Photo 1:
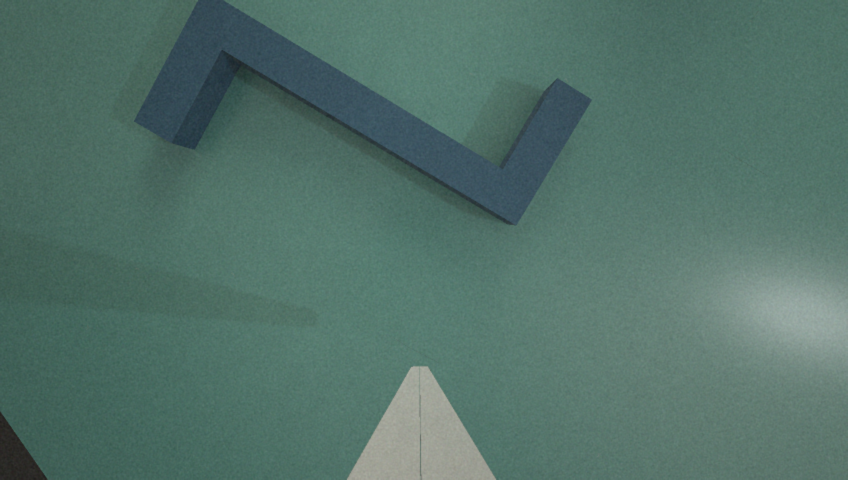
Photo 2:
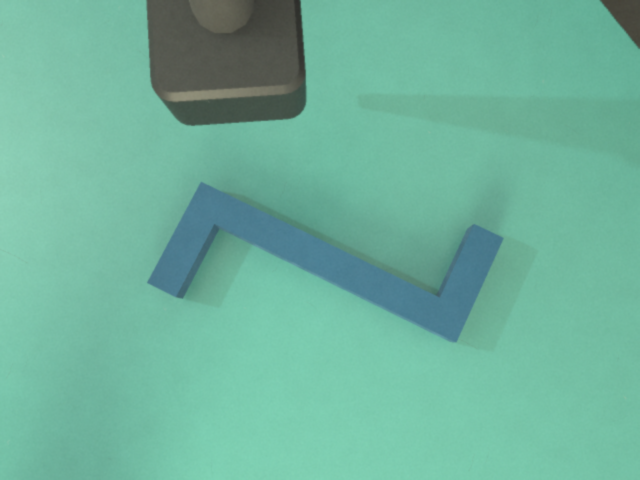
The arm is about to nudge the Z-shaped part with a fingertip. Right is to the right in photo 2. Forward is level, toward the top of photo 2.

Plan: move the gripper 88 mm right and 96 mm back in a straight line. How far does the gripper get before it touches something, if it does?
All the way
